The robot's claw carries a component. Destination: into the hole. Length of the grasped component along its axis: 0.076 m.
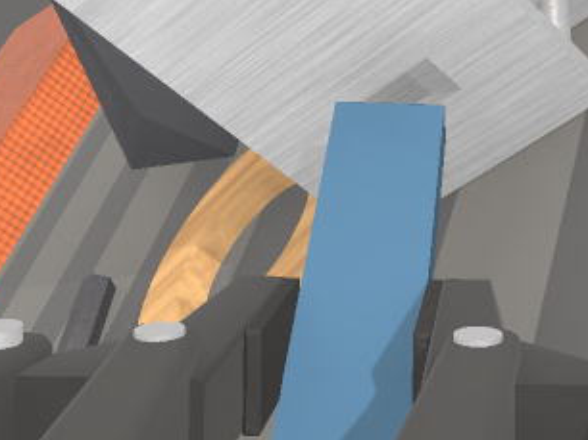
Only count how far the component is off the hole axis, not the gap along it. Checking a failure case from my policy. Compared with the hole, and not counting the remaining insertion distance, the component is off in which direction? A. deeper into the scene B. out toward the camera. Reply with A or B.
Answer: B
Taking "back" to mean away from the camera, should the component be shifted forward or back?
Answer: back
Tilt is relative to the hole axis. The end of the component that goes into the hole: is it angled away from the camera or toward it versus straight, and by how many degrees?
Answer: Toward the camera, 8°
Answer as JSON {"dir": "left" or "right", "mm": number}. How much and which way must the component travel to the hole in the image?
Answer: {"dir": "right", "mm": 1.7}
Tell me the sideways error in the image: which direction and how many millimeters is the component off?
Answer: Left, 1.7 mm
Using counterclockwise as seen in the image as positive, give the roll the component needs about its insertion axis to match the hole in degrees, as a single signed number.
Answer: 41
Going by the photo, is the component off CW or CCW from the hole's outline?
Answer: It's off 41° CW.
